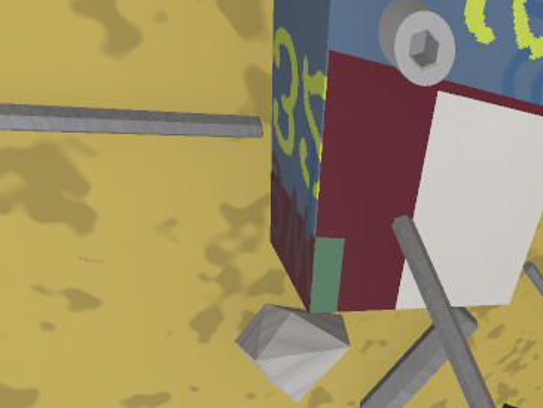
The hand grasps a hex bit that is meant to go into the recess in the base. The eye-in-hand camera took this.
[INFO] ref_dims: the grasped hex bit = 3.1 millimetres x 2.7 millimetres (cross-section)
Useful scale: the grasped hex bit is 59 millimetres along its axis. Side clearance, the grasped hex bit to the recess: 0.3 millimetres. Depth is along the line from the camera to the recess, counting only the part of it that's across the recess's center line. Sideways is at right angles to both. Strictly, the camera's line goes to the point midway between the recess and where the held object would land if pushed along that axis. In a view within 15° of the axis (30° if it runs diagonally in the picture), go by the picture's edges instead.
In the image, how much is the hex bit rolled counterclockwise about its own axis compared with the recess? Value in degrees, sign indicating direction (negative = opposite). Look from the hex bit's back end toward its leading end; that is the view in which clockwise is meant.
-3

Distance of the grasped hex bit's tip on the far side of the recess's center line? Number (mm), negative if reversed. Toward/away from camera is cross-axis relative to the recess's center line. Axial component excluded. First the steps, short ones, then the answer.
Leading end at [402, 222], recess at [425, 50]
Gap along the axis ≈ 0.5 mm
Pushed straight in, it lands at [400, 220]
Its miss has a component of 96.8 px away from the camera
Scale that way ≈ 7.7 px/mm
Offset = 96.8 / 7.7 = 12.6 mm
Answer: 12.6

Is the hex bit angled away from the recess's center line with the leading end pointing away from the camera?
no

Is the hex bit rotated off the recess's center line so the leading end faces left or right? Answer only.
right

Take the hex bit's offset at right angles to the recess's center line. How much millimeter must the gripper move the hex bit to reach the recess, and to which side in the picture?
16.6 mm to the right

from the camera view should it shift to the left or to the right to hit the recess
to the right

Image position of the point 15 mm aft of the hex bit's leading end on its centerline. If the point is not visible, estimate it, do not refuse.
[440, 310]

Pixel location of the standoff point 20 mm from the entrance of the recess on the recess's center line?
[514, 126]

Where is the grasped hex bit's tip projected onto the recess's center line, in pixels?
[427, 51]

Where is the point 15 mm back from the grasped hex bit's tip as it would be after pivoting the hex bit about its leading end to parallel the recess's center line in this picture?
[450, 284]

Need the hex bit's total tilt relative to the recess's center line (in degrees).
17°
